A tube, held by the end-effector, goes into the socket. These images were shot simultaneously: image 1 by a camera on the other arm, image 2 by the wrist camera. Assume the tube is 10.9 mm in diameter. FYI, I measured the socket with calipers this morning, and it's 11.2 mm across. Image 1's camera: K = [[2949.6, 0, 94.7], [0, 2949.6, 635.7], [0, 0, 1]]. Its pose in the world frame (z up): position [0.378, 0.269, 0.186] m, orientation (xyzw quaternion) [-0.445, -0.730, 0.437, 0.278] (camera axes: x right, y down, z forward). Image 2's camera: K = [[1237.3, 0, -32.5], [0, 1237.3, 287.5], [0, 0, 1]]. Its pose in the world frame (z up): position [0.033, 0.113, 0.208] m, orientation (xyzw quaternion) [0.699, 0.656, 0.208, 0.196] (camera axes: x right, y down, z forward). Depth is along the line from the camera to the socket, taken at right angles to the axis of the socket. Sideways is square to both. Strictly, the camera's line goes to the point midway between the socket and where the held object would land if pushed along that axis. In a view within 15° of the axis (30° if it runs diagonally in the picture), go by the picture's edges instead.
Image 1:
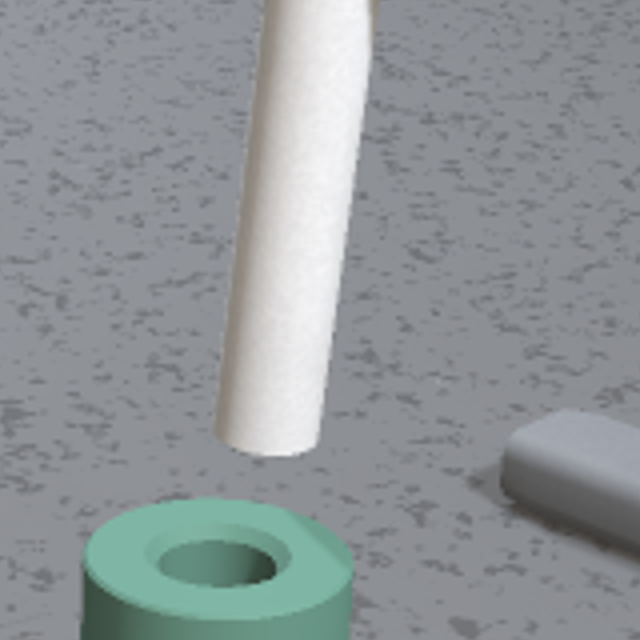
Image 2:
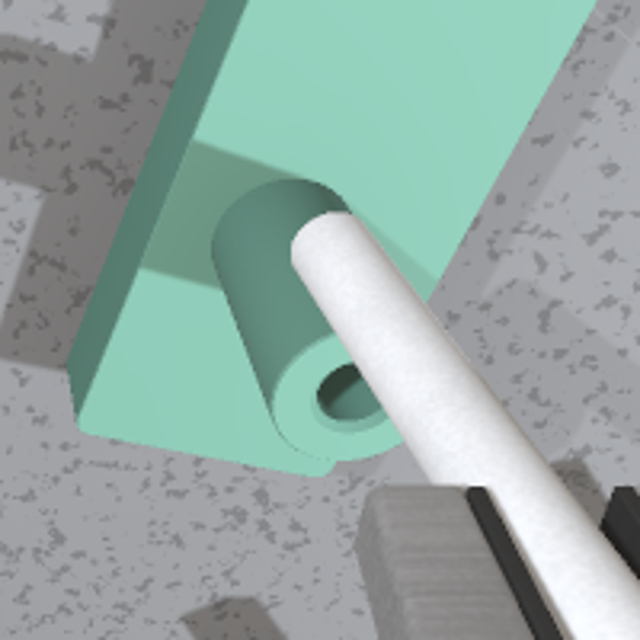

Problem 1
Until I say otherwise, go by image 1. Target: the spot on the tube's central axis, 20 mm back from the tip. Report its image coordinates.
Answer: [288, 249]
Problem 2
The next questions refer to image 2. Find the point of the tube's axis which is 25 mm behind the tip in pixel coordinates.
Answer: [404, 353]
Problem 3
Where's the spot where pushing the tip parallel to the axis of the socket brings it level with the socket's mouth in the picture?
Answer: [328, 245]
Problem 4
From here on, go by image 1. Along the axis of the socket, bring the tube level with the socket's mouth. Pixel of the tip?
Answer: [264, 437]
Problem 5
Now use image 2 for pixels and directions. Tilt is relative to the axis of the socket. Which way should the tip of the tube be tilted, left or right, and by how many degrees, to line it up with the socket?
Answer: Right, 4 degrees
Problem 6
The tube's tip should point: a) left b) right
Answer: b
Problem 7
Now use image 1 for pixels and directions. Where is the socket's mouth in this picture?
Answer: [217, 554]
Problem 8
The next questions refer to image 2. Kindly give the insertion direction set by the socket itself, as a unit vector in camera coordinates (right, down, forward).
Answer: [-0.03, -0.55, 0.84]
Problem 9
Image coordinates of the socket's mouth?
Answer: [356, 397]
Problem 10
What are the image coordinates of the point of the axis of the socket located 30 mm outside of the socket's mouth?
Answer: [426, 542]
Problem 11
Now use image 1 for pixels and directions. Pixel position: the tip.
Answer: [264, 432]
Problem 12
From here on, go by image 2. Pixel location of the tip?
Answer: [329, 247]
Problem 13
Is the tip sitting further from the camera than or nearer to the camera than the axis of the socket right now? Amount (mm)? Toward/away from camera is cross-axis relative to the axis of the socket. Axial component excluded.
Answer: 27.3 mm nearer
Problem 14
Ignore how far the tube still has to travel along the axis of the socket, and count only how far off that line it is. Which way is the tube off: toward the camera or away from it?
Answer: Toward the camera, 27.3 mm.
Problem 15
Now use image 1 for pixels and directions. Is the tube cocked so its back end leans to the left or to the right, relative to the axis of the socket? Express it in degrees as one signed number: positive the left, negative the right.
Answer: -4
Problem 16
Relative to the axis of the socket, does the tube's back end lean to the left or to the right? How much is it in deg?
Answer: 4° right
